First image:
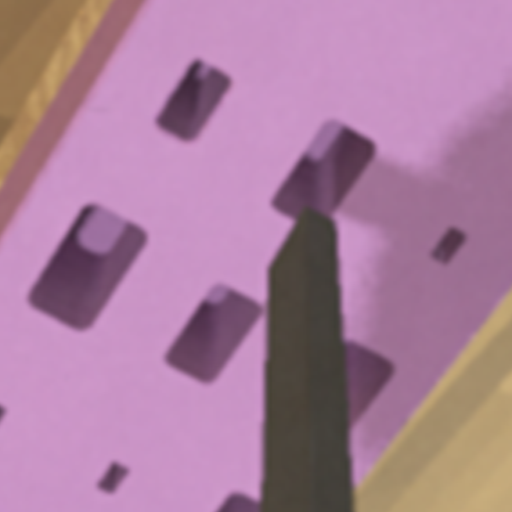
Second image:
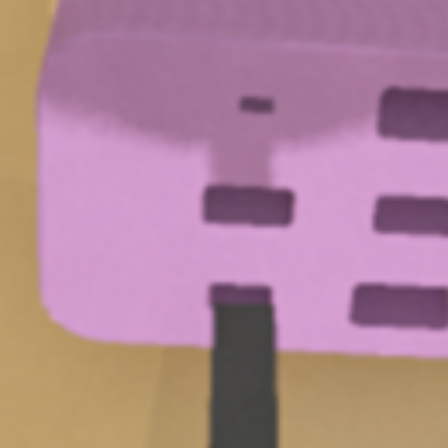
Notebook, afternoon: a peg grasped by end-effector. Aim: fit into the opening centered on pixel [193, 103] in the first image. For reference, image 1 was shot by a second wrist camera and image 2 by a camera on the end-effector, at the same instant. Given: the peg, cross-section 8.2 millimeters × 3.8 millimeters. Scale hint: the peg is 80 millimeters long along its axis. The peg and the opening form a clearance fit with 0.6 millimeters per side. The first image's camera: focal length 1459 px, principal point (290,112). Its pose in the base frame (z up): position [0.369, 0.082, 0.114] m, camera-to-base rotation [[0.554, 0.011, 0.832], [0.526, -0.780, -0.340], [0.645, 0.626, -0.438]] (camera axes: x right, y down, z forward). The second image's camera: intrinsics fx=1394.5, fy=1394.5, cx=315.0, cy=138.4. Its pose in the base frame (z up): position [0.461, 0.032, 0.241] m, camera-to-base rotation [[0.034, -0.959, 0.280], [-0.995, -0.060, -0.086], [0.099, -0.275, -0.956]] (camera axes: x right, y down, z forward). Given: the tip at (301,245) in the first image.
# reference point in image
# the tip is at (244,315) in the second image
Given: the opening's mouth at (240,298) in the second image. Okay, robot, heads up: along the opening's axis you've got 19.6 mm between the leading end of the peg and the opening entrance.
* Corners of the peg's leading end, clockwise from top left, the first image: (304,204), (339,221), (299,285), (265,270)
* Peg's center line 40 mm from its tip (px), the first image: (305,510)
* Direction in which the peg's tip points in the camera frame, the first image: [0.00, -0.40, 0.92]
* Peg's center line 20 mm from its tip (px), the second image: (243,426)
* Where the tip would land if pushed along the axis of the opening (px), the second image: (244,224)
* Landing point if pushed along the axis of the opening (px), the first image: (300,160)
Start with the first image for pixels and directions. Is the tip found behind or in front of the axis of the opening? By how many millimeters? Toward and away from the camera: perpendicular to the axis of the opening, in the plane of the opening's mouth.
Behind, 6.0 mm
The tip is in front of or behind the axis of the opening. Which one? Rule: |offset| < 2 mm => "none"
Behind
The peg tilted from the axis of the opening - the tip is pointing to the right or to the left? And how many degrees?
0°
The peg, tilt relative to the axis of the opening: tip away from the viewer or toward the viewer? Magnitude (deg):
0°
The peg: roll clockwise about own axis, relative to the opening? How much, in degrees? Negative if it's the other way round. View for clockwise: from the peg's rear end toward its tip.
-4
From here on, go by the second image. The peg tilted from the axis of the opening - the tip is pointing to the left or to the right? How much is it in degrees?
0°
